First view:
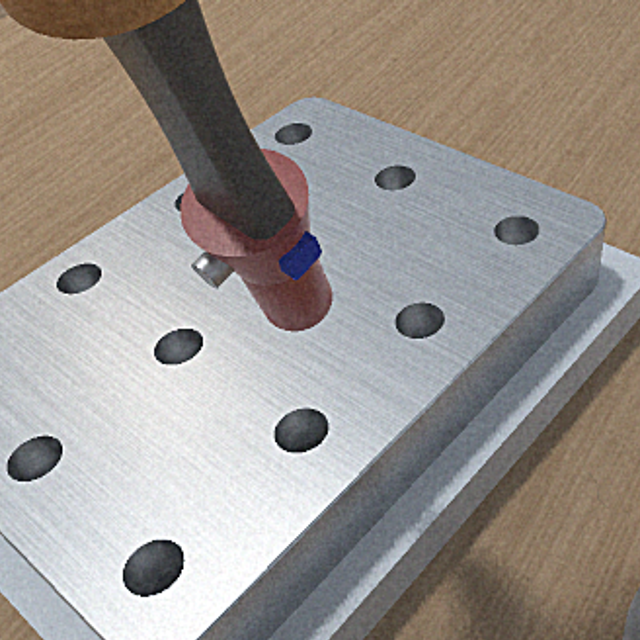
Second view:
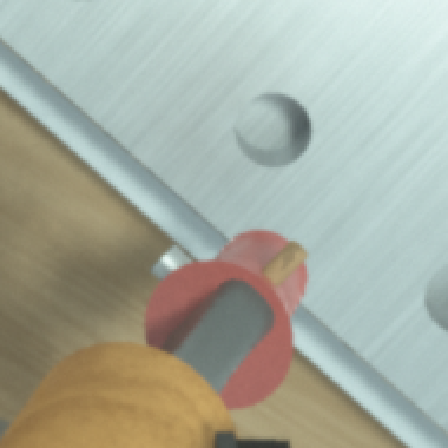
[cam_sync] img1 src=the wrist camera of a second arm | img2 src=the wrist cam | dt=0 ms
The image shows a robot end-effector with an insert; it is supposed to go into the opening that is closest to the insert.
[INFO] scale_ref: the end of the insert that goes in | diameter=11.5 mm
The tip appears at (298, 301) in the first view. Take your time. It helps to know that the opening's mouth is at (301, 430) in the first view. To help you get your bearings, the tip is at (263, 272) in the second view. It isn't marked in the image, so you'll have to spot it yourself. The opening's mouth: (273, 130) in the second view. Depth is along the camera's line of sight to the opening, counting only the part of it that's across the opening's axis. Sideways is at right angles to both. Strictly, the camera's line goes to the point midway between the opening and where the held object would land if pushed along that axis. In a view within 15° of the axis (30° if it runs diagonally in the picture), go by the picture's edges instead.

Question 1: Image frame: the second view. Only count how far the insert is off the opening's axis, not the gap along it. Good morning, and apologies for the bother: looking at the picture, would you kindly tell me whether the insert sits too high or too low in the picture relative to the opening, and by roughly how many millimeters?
Too low, by 10.1 mm
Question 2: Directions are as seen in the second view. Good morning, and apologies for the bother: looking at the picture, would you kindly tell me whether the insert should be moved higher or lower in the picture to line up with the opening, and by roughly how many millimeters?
Higher, by 10.1 mm
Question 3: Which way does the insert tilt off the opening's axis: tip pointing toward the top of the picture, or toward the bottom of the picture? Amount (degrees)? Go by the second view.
Down, 1°
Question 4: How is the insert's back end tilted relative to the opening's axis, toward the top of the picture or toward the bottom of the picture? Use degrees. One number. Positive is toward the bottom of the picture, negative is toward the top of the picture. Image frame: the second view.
-1
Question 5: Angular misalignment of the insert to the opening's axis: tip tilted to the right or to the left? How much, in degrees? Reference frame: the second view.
Right, 15°
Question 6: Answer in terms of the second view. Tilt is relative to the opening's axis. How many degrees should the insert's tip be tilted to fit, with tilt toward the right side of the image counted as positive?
-15°
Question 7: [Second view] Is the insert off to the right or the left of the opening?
It's off to the left.
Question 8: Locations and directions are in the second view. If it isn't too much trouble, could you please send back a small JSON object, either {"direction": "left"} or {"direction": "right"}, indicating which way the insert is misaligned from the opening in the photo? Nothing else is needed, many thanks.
{"direction": "left"}
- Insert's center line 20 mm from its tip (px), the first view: (254, 220)
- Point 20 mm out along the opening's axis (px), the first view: (273, 367)
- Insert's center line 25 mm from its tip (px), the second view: (214, 338)
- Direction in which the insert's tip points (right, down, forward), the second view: [0.36, -0.09, 0.93]
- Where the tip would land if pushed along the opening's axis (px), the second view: (250, 192)
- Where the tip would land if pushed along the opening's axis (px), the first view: (347, 439)
